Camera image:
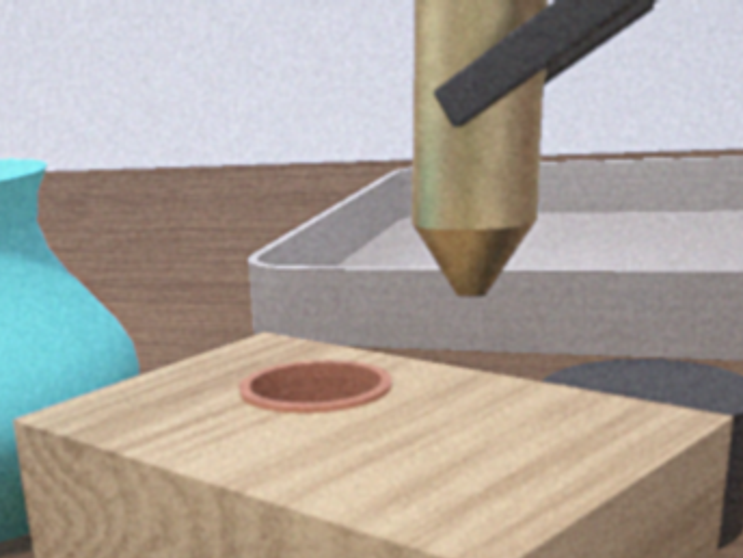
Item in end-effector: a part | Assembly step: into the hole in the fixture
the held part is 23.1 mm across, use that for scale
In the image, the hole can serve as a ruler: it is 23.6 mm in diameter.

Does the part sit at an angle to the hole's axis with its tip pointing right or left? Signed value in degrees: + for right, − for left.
-1
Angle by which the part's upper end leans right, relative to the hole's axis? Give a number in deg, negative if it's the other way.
1
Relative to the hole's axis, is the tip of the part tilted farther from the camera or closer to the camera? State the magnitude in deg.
3° closer
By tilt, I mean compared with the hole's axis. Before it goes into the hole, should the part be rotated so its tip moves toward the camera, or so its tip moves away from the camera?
It should be rotated so its tip moves away from the camera.
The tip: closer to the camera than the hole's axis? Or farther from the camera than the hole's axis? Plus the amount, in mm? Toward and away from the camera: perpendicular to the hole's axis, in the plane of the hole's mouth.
27.1 mm farther
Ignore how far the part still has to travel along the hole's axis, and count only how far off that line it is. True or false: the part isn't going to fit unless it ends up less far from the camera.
True
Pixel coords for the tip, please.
(471,295)
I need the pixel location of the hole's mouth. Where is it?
(314,381)
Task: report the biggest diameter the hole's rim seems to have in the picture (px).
132
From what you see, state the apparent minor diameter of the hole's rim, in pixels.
40
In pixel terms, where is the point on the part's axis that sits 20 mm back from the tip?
(474,187)
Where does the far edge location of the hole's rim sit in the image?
(318,362)
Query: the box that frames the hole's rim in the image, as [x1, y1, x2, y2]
[249, 362, 381, 403]
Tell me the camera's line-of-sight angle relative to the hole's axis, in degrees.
72
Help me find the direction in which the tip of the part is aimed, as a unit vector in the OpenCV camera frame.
[0.05, 0.93, 0.36]
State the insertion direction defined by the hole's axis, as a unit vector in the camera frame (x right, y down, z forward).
[0.08, 0.91, 0.41]
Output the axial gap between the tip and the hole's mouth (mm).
7.7
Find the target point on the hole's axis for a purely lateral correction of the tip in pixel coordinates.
(313,339)
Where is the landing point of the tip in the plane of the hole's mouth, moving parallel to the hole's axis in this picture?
(470,334)
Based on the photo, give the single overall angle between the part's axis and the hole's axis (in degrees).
4
